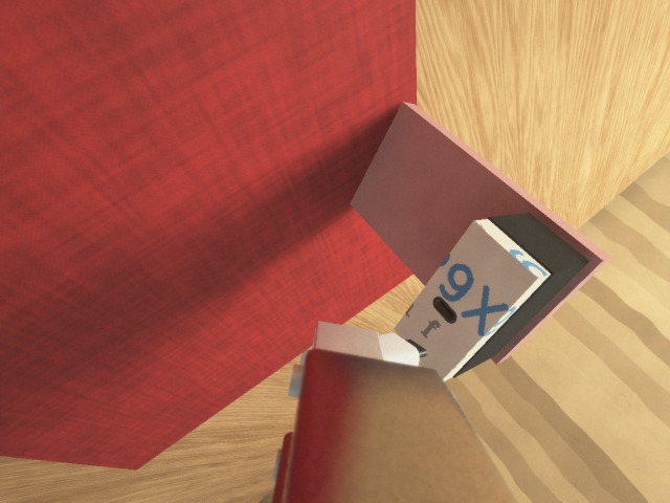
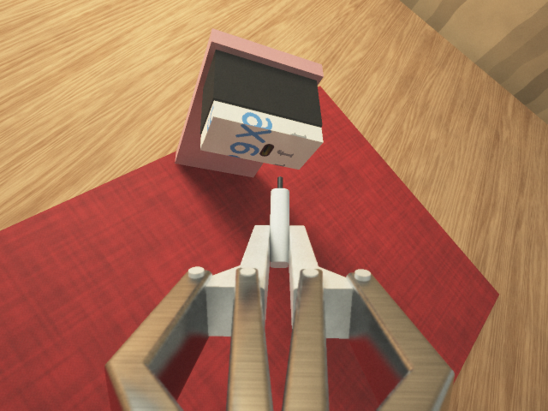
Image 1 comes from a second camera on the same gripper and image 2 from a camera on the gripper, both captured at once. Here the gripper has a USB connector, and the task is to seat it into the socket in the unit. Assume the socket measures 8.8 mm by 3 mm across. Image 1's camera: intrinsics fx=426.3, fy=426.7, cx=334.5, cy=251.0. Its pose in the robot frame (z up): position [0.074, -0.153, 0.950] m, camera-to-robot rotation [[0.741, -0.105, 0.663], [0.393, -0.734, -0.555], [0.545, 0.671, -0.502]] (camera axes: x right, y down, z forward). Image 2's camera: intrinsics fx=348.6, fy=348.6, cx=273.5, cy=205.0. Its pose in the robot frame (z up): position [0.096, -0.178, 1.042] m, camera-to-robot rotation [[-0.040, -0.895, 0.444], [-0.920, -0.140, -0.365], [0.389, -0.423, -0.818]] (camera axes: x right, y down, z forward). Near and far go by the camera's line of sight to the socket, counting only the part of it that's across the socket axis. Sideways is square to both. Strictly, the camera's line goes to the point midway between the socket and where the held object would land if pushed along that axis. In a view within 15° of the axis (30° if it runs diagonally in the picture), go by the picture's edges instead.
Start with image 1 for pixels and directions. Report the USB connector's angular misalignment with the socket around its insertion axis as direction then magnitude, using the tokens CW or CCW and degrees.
CCW 23.6

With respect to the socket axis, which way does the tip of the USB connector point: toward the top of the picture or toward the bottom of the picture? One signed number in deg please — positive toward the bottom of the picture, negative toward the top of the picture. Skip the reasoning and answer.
5.7

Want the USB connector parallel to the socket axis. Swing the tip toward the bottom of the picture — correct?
No

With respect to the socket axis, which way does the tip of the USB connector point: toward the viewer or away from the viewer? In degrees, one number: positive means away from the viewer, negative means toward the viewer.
-1.2

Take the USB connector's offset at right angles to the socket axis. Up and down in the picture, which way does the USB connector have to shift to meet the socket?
Up

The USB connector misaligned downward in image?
Yes
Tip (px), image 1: (417, 347)
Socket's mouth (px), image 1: (444, 309)
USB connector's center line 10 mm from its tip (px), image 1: (394, 353)
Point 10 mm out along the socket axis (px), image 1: (427, 315)
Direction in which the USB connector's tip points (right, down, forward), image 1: [0.78, -0.02, 0.62]
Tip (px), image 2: (280, 180)
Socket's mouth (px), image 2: (266, 150)
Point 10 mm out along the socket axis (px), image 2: (267, 167)
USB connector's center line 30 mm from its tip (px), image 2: (279, 243)
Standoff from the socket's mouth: 21 mm
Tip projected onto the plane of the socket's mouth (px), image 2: (278, 142)
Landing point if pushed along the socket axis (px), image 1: (455, 331)
